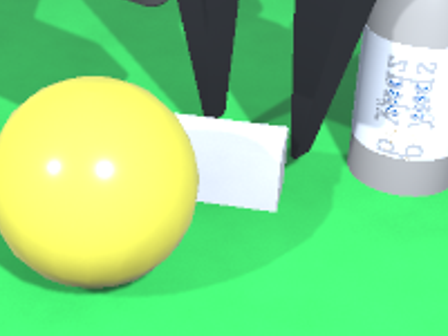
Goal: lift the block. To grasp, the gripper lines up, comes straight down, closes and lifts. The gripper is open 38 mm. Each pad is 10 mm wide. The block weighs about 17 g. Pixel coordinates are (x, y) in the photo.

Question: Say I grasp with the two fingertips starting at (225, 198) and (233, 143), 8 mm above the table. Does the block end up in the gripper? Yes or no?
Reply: Yes
